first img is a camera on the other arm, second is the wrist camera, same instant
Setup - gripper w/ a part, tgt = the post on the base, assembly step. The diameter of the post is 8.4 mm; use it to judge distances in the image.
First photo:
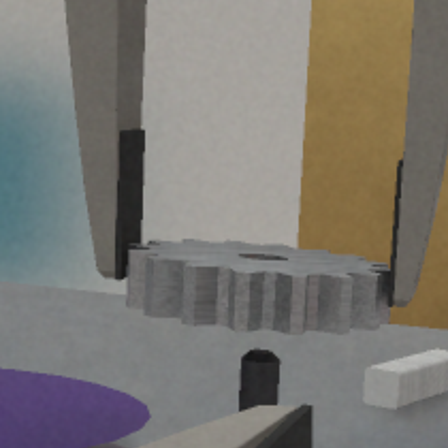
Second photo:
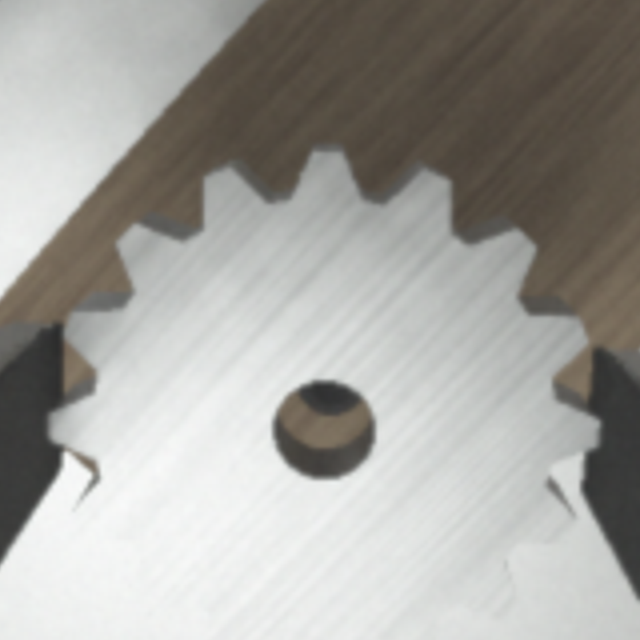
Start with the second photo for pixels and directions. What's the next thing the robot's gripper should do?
It's lined up and straight, so guide it straight on.
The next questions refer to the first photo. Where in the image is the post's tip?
(261, 351)
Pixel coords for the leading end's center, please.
(260, 311)
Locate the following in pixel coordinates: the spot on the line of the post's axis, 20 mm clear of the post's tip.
(265, 261)
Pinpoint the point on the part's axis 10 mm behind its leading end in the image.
(262, 266)
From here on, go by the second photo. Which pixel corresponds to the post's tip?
(331, 384)
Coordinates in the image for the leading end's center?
(325, 401)
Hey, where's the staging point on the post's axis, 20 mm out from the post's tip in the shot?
(330, 430)
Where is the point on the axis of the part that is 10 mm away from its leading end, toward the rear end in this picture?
(324, 425)
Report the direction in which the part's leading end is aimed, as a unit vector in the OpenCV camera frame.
[-0.02, -0.22, 0.98]
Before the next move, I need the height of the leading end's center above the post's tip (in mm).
8.9
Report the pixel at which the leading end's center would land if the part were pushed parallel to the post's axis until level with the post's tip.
(326, 382)
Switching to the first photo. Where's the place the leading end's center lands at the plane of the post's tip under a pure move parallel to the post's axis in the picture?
(258, 350)
